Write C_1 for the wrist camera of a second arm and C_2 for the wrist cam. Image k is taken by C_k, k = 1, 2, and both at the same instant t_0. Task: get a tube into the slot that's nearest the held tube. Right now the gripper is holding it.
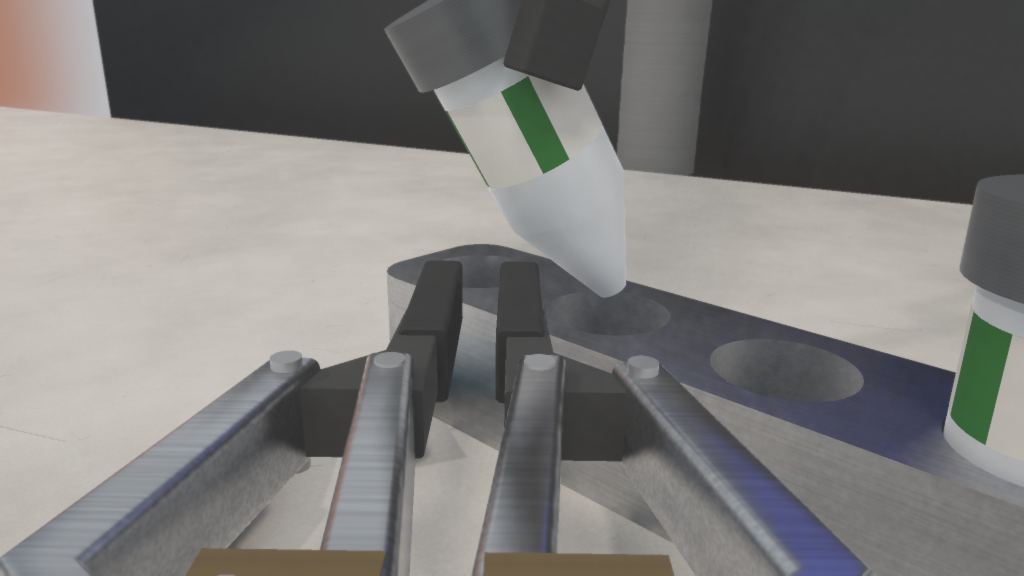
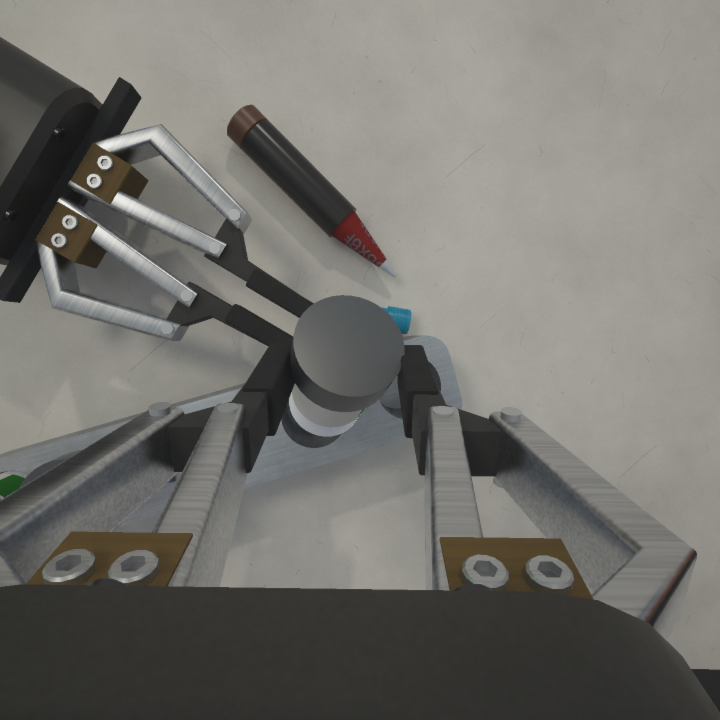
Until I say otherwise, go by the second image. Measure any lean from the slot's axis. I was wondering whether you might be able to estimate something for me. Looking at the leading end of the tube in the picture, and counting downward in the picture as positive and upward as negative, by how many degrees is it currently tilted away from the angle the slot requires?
+27.4°

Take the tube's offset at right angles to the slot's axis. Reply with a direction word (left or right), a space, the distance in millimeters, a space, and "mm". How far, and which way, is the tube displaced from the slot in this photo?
right 1.2 mm

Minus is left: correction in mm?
-1.2 mm

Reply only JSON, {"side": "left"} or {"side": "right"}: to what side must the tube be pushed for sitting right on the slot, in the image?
{"side": "left"}

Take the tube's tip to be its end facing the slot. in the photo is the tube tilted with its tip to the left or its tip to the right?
left

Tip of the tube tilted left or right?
Left

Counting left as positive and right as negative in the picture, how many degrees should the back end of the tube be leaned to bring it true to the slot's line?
8.3°

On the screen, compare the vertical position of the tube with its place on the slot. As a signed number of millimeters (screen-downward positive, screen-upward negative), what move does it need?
-1.9 mm

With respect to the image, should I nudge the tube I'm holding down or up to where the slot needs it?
up
